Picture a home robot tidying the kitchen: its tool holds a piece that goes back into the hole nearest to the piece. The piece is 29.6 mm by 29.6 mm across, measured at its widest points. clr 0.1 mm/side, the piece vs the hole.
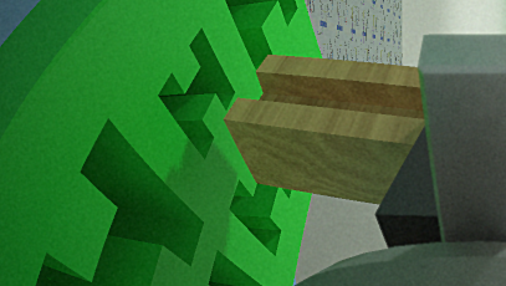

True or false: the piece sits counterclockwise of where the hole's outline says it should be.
False.
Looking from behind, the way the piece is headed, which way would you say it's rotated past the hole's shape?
Clockwise.
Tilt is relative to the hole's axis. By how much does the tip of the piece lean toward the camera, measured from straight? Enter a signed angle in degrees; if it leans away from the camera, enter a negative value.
-2.0°
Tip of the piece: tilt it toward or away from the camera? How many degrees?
Toward, 2.0°
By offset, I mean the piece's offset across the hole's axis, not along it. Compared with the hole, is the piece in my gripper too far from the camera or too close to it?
It's too far from the camera.
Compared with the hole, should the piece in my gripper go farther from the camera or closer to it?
It should go closer to the camera.
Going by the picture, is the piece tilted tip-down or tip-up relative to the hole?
tip-up
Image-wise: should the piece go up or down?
Up
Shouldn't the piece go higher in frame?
Yes
